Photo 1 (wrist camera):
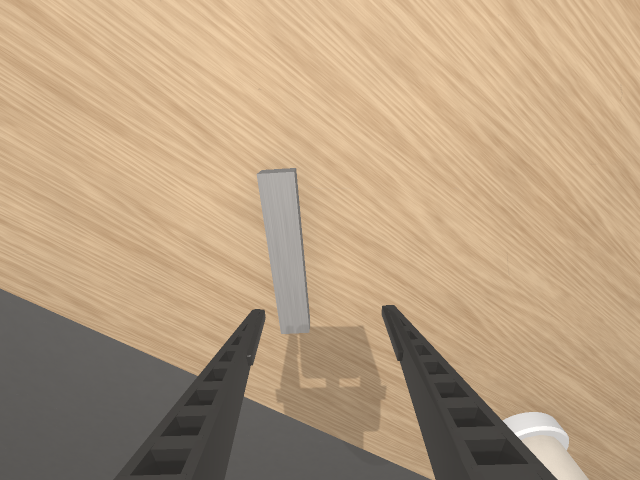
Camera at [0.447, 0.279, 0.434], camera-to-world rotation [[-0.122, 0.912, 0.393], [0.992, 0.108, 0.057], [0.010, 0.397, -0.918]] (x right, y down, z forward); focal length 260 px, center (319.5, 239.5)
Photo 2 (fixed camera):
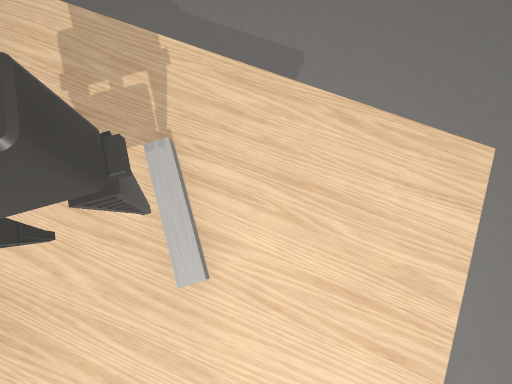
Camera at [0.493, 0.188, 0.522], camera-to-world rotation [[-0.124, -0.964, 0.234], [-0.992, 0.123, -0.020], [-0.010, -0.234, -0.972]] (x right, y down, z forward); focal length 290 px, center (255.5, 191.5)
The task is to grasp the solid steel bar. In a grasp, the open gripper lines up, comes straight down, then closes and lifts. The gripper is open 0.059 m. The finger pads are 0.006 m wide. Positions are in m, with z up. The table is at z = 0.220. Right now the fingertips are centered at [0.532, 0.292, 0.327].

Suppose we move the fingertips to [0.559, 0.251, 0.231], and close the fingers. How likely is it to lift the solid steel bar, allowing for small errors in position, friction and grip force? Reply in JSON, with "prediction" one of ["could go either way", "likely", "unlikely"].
{"prediction": "could go either way"}
